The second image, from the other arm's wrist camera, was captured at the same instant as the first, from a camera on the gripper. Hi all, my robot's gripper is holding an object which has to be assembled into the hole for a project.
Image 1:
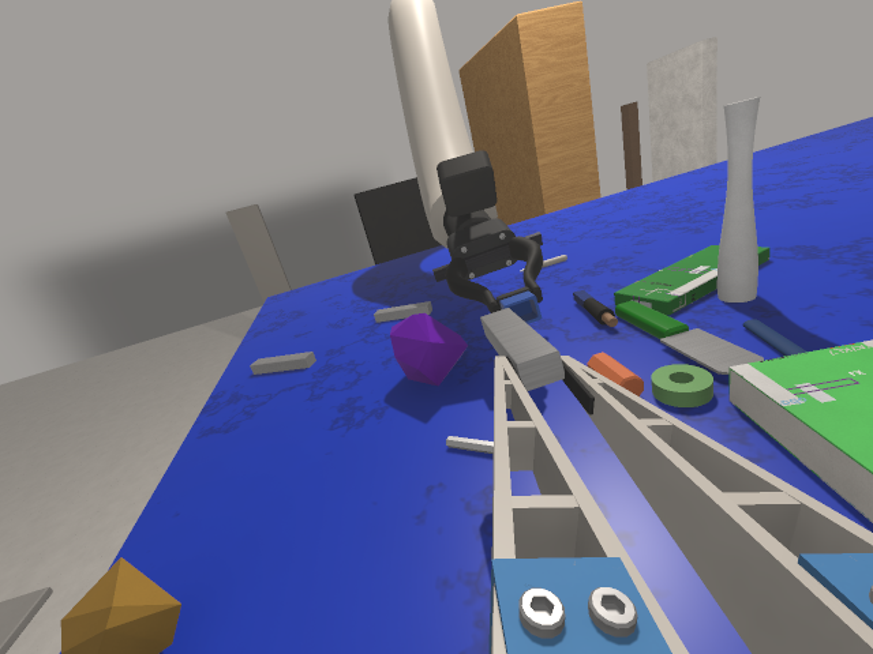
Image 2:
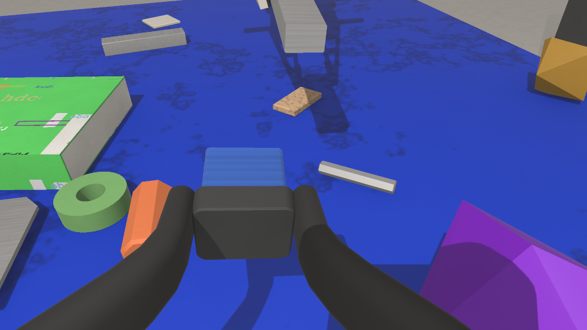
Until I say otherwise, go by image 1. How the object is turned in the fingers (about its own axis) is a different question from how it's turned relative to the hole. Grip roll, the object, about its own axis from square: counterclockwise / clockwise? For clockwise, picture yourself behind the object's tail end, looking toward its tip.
Counterclockwise

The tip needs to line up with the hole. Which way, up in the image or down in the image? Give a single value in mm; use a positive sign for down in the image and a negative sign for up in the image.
8

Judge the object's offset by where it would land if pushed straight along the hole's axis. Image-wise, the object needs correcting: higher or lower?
Lower

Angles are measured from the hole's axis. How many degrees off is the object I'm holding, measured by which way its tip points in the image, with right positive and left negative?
-3°

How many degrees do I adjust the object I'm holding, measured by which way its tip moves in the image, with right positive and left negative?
3°
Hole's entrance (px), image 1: x=523, y=312
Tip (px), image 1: x=497, y=322
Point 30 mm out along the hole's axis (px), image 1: x=535, y=324
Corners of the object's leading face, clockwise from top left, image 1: x=479, y=317, x=508, y=307, x=514, y=327, x=485, y=336
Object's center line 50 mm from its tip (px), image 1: x=526, y=355
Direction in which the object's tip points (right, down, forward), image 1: [-0.08, -0.26, 0.96]
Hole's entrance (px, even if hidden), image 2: x=244, y=170
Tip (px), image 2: x=305, y=38
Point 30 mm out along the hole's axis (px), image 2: x=244, y=111
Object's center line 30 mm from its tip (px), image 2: x=294, y=9
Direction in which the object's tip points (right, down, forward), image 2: [0.14, 0.65, -0.75]
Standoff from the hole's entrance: 54 mm
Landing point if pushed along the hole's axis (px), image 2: x=328, y=124
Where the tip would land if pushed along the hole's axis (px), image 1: x=482, y=300

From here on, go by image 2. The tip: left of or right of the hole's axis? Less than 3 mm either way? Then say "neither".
Right

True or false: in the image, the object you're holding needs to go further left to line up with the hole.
True
